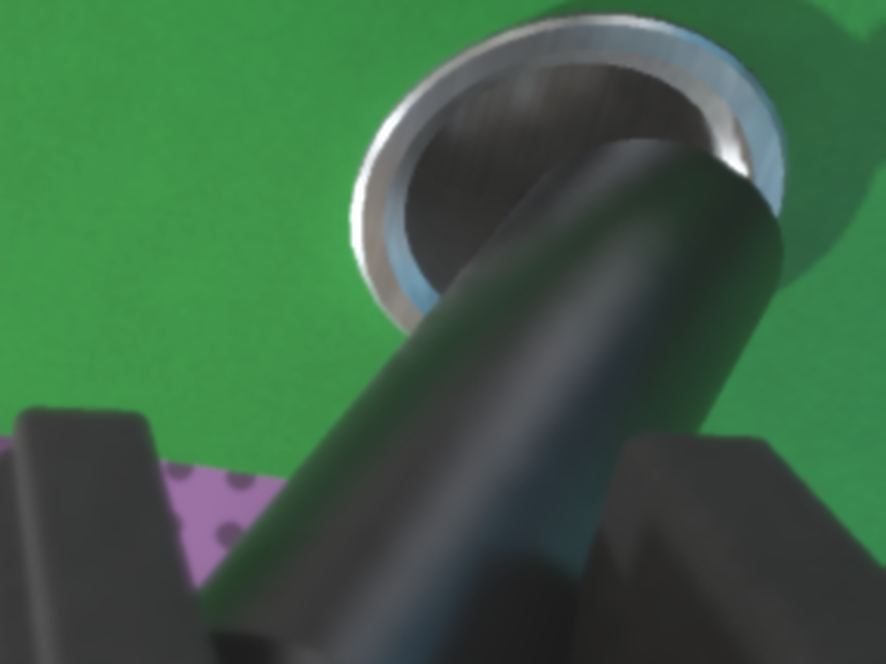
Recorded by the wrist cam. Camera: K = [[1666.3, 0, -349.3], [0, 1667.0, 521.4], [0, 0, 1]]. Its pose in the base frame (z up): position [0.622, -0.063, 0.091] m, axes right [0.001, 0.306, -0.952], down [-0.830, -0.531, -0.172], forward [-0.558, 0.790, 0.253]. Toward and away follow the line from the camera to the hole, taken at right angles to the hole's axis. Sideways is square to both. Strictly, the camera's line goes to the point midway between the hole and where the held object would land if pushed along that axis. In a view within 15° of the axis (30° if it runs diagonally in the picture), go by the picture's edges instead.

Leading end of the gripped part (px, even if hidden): (645, 247)
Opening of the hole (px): (561, 210)
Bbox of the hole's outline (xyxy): [406, 69, 729, 339]
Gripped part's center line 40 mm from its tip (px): (406, 593)
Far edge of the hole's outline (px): (607, 329)
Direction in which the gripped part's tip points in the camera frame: [0.63, -0.50, 0.60]
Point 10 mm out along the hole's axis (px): (583, 276)
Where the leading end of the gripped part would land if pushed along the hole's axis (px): (633, 218)
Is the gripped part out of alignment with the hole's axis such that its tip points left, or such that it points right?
Right
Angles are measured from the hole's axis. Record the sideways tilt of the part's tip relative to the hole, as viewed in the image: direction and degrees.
Right, 21°
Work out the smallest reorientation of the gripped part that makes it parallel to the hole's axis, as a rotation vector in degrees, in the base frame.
[21, 0, 5]
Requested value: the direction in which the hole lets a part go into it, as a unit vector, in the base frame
[0.00, 1.00, 0.00]
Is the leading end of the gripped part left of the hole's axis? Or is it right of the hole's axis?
Right
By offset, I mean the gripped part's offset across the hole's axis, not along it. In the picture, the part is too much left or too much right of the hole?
Too much right
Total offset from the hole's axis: 4.1 mm
